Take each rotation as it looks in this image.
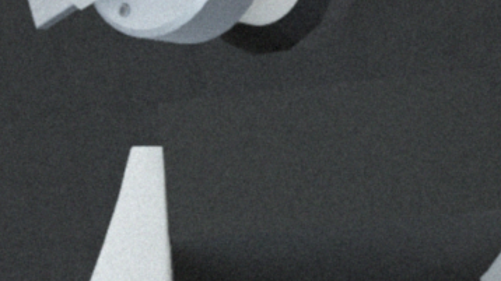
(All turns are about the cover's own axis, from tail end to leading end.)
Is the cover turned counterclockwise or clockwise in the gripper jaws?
counterclockwise
